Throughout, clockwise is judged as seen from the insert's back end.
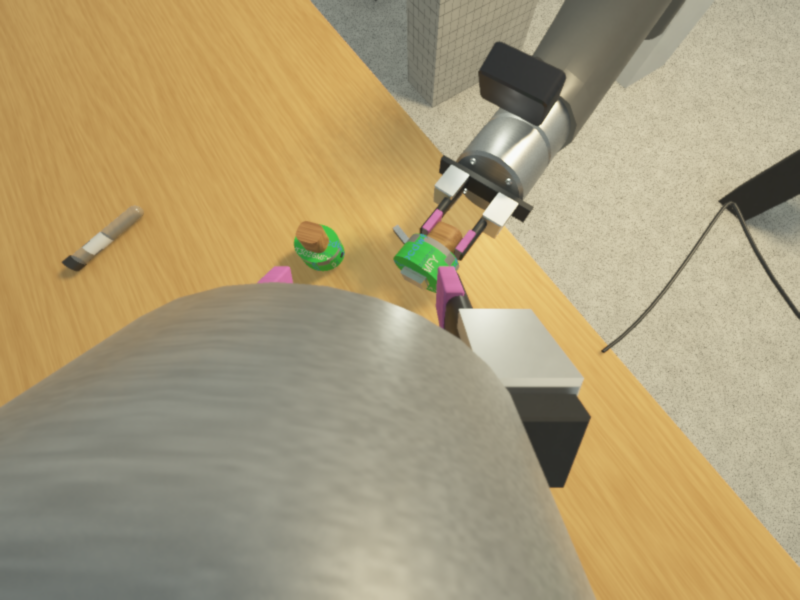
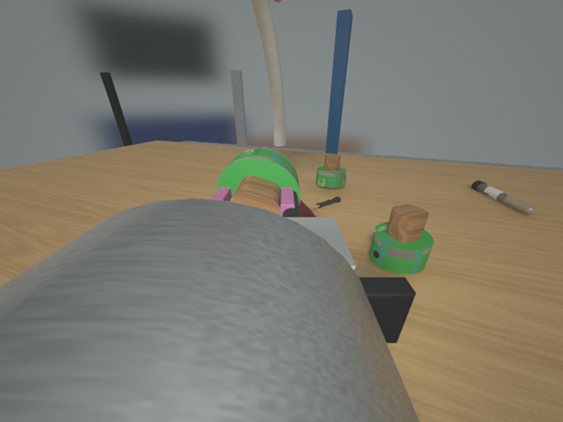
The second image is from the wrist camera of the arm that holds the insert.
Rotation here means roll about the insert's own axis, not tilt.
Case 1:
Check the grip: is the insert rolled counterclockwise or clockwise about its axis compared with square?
clockwise
